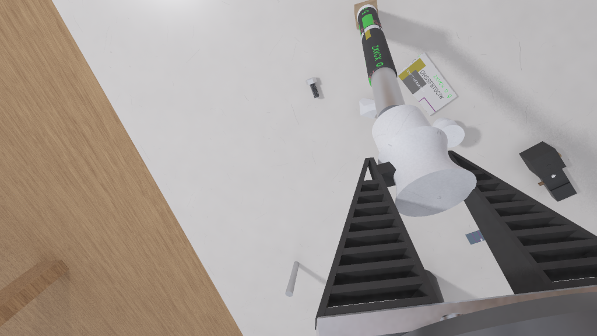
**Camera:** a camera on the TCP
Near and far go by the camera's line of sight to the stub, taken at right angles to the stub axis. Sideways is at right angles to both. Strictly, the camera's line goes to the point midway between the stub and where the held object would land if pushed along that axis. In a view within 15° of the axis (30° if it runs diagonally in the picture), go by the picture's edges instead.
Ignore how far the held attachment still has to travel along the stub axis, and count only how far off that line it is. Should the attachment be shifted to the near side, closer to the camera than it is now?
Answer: No
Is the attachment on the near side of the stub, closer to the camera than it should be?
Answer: Yes
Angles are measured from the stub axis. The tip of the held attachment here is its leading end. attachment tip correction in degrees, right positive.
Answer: 9
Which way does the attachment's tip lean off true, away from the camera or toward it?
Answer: Toward
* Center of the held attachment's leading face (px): [397, 125]
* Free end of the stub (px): [392, 117]
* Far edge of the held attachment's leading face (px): [401, 142]
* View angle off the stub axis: 38°
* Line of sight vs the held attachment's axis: 46°
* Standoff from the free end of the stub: 10.3 mm
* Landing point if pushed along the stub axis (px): [393, 112]
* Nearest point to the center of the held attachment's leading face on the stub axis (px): [396, 130]
